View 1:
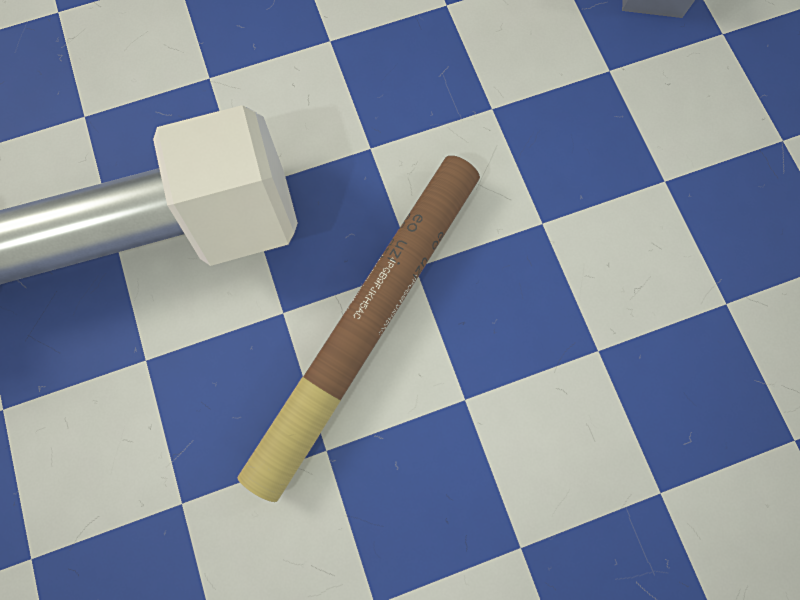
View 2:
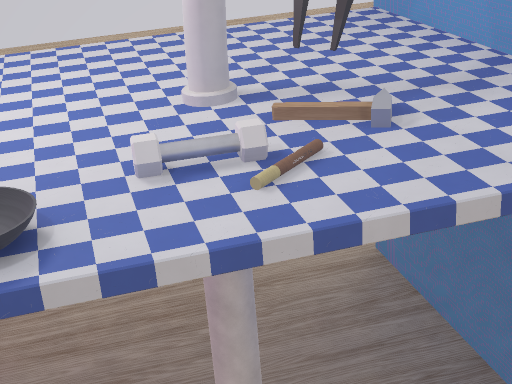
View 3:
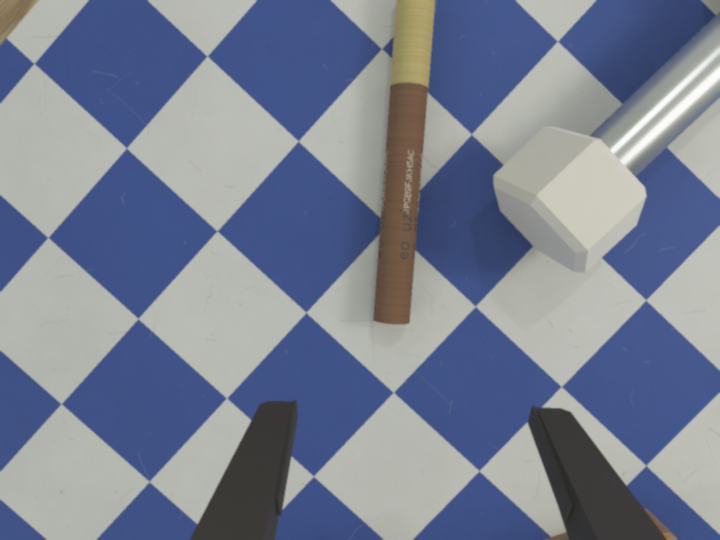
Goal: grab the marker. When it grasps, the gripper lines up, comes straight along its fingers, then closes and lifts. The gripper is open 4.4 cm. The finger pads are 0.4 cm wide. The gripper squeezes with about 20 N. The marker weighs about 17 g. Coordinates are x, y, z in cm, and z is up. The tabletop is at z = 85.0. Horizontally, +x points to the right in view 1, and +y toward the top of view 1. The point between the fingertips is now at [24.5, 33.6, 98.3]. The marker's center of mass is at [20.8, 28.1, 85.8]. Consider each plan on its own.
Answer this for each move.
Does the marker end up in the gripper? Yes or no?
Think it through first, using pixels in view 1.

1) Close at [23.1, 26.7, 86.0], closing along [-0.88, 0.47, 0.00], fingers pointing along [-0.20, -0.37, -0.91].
Open fingertips: [375, 328] and [484, 386]
Their height above the table: 1.0 cm
Way in: a finger hits the marker at [368, 309].
Answer: No

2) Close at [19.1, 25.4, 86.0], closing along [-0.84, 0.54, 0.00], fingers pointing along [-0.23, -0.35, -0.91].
Open fingertips: [265, 360] and [367, 428]
Their height above the table: 1.0 cm
Way in: clear.
The fingers overlap it by 0.7 cm from their tips.
Width at the pads: 1.5 cm
Once gripped, the pads press on it about 15° from head-on.
Weight: about 17 g
Center of mass: [366, 319]
The pads can hold that.
Answer: Yes

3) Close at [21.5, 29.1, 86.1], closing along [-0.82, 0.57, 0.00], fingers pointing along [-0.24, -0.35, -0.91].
Open fingertips: [336, 259] and [434, 326]
Their height above the table: 1.1 cm
Way in: clear.
The fingers overlap it by 0.7 cm from their tips.
Width at the pads: 1.4 cm
Once gripped, the pads press on it about 15° from head-on.
Weight: about 17 g
Center of mass: [366, 319]
The pads can hold that.
Answer: Yes

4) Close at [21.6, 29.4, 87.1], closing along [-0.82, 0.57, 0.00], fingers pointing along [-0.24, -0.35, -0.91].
Open fingertips: [335, 242] and [438, 311]
Their height above the table: 2.1 cm
Way in: clear.
Between the pads: nothing. They close 0.5 cm short of it.
Answer: No

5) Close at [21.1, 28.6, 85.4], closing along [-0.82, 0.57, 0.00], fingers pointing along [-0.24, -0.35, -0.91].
Open fingertips: [328, 275] and [422, 341]
Their height above the table: 0.4 cm
Way in: clear.
The fingers overlap it by 1.4 cm from their tips.
Width at the pads: 1.5 cm
Once gripped, the pads press on it head-on.
Weight: about 17 g
Center of mass: [366, 319]
The pads can hold that.
Answer: Yes

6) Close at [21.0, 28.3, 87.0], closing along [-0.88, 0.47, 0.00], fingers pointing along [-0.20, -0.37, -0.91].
Open fingertips: [315, 278] and [426, 336]
Their height above the table: 2.0 cm
Way in: clear.
Between the pads: nothing. They close 0.3 cm short of it.
Answer: No
